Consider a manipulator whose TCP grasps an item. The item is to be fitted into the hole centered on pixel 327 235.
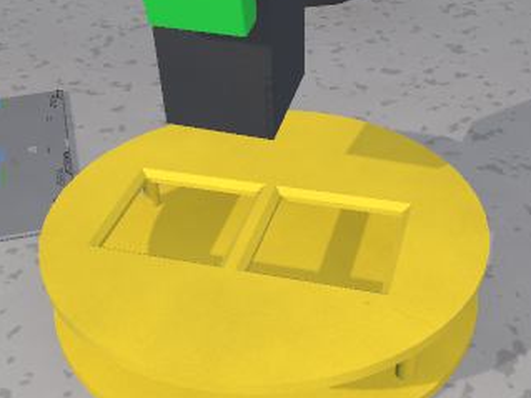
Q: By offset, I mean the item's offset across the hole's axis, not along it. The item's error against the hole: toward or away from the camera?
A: Away
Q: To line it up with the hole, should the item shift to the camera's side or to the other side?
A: the camera's side
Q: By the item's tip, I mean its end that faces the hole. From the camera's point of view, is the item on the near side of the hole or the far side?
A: The far side.
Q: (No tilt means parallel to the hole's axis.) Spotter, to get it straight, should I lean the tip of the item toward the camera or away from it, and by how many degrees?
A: Toward the camera, 8°
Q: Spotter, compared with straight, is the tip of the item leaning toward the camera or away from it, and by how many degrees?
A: Away from the camera, 8°
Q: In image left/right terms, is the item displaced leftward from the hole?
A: Yes
